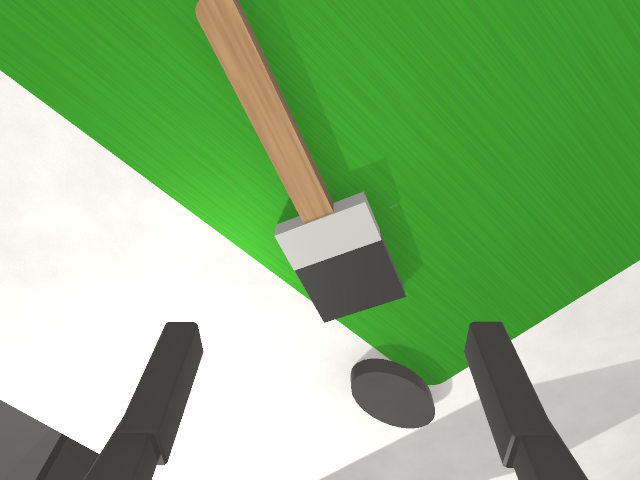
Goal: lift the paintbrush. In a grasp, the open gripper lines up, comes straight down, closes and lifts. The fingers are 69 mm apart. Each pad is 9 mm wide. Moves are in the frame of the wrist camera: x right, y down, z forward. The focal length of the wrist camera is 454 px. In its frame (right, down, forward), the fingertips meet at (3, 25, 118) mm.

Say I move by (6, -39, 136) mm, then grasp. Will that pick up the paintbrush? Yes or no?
Yes
